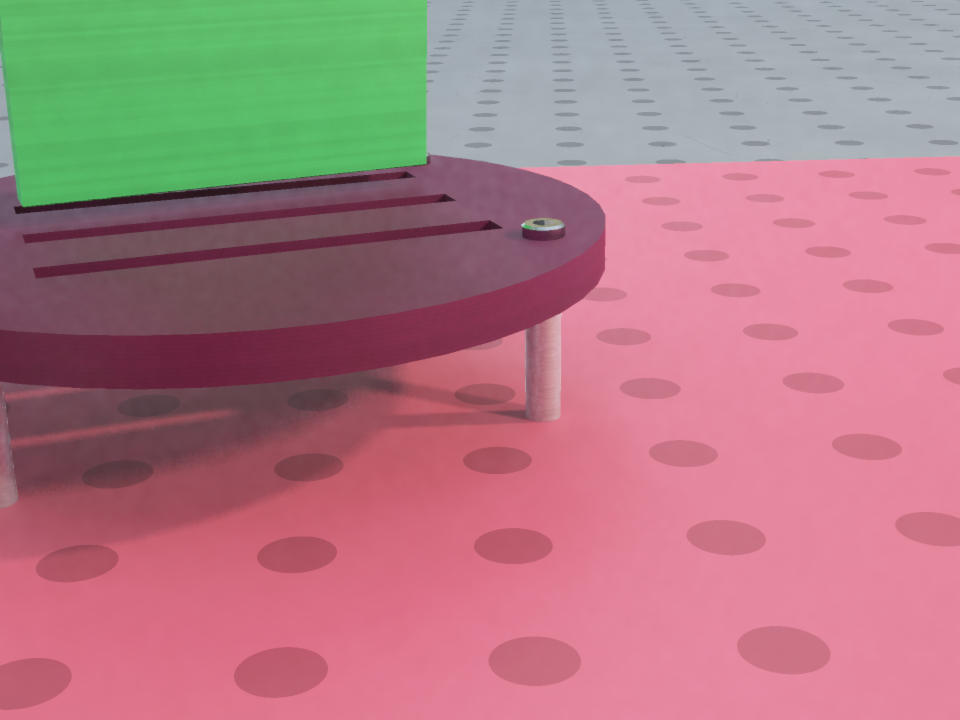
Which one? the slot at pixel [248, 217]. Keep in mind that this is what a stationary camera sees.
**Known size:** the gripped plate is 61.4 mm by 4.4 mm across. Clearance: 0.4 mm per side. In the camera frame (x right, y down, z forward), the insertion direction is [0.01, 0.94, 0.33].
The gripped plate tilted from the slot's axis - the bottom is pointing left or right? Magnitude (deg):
Left, 1°

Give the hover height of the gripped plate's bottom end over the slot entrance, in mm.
3.3 mm

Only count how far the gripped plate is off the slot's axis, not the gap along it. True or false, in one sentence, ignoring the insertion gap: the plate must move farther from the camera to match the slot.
False, it must not move farther from the camera.

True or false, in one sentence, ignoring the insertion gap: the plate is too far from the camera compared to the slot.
True, it is too far from the camera.

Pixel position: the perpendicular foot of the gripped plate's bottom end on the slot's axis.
(246, 194)

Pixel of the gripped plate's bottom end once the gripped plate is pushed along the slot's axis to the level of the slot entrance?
(233, 203)

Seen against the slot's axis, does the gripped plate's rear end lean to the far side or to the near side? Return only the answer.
Near side

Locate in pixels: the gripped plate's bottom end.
(232, 181)

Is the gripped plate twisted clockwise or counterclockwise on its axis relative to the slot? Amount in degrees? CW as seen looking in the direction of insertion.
Counterclockwise, 4°

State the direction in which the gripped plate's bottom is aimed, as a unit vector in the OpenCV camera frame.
[-0.02, 0.92, 0.40]

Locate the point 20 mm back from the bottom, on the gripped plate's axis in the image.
(225, 46)
